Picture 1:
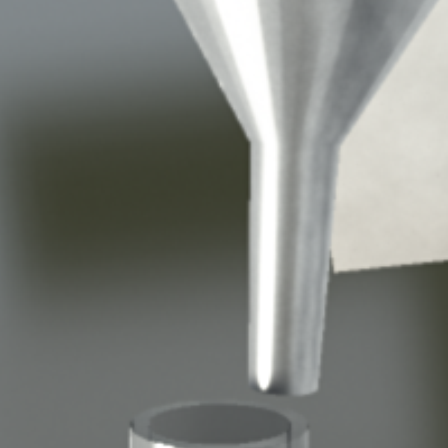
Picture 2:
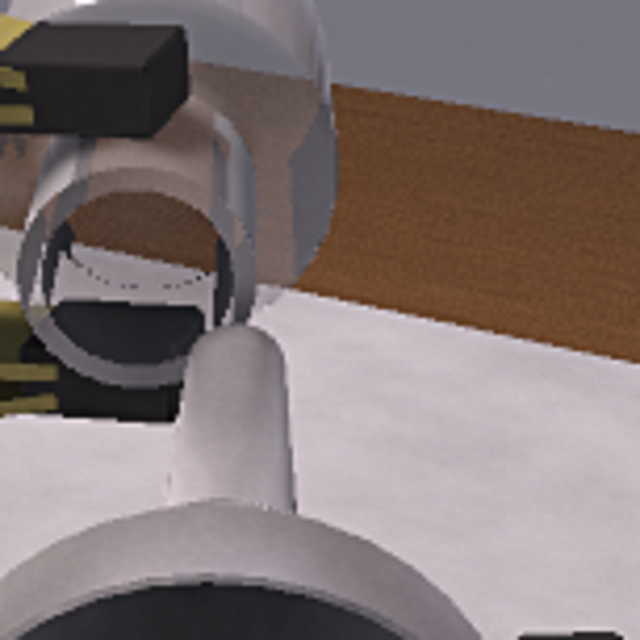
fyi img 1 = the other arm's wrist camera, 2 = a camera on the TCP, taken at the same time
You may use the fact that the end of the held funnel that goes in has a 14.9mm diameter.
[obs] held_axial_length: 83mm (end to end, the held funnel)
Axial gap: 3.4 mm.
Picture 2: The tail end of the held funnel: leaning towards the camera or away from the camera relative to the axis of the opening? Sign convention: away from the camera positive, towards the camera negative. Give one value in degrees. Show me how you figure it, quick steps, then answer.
Tip at (236, 366)
50 mm back along its center line: (225, 607)
If it were straight, that would be at (234, 591)
The difference has a component of 16.5 px away from the camera
At about 8.68 px/mm, that's 16.5 / 8.68 = 1.9 mm
Its tail end leans asin(1.9 / 50) = 2° that way, so its tip points towards the camera
Final answer: 2
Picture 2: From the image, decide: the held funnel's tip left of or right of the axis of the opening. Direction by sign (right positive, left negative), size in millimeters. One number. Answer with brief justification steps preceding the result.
Tip at (236, 366), opening at (137, 279)
Gap along the axis ≈ 3.4 mm
Pushed straight in, it lands at (236, 354)
Its miss has a component of 104.1 px right
Scale that way ≈ 8.2 px/mm
Offset = 104.1 / 8.2 = 12.7 mm
Final answer: 12.7
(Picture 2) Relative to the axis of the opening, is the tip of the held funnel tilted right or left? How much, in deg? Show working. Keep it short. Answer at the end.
Tip at (236, 366)
50 mm back along its center line: (225, 607)
If it were straight, that would be at (234, 591)
The difference has a component of 8.4 px left
At about 10.12 px/mm, that's 8.4 / 10.12 = 0.8 mm
Its tail end leans asin(0.8 / 50) = 1° that way, so its tip points right
Final answer: Right, 1°
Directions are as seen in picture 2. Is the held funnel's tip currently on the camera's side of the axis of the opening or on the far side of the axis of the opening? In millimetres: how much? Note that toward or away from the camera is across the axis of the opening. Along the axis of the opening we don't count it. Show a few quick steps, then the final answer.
Picture 2: tip at (236, 366), opening at (137, 279)
Picture 1: tip at (283, 385), opening at (219, 423)
Let g be the gap along the axis, d the offset away from picture 2's camera, and s the offset to the right in picture 2
s ≈ 12.7 mm
In picture 2 it looks 9.1 mm out along the axis: 0.41 g + 0.91 d - 0.06 s = 9.1
In picture 1 it looks 6.4 mm out along the axis: 0.96 g - 0.04 d + 0.28 s = 6.4
Solving: g = 3.4 mm, d = 9.3 mm
Final answer: Far side, 9.3 mm
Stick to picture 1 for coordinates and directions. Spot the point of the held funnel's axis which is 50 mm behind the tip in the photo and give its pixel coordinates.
(298, 93)
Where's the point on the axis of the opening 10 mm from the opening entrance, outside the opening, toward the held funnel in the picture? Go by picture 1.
(219, 363)
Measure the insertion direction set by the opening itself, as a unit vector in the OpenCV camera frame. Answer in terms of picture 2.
[0.00, -0.38, 0.93]
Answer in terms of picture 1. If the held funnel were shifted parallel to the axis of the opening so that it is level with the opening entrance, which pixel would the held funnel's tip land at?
(282, 404)
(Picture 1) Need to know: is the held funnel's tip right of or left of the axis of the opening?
Right
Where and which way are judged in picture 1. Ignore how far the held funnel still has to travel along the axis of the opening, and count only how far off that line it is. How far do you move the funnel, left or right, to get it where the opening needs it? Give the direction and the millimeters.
10.6 mm left
